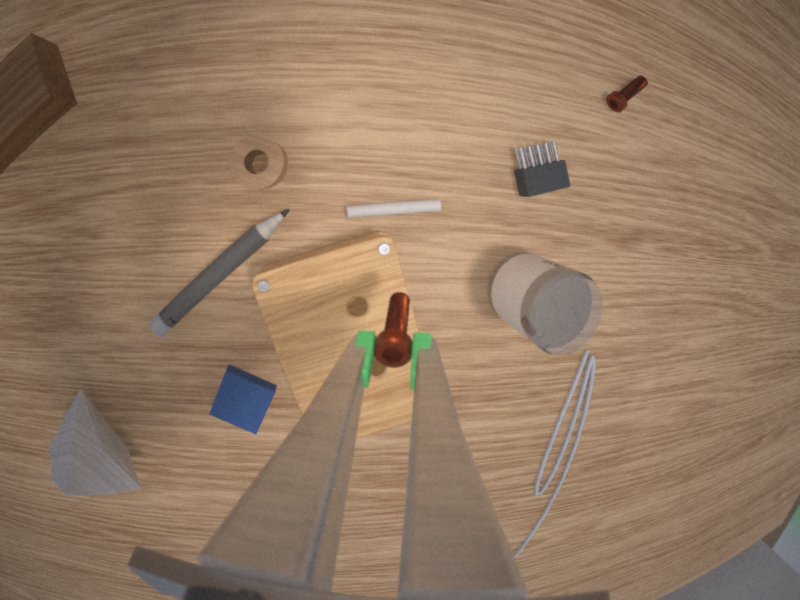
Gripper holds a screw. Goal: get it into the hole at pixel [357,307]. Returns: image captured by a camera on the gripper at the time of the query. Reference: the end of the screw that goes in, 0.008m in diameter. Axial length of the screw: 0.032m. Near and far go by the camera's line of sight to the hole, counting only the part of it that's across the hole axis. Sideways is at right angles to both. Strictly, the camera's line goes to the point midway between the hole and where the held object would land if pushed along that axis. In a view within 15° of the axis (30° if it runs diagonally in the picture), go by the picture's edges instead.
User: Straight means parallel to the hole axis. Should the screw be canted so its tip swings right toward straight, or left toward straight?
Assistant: Left
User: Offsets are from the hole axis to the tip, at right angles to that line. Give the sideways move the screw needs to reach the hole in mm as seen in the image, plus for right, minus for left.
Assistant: -17.1 mm
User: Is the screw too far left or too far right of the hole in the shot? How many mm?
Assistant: Right, 17.1 mm
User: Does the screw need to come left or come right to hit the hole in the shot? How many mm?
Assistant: Left, 17.1 mm
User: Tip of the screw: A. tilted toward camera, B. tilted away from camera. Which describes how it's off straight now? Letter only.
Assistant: A
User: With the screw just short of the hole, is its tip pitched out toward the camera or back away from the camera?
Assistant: Out toward the camera
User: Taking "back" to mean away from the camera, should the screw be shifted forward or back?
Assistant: back
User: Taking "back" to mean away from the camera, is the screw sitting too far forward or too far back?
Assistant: too far forward
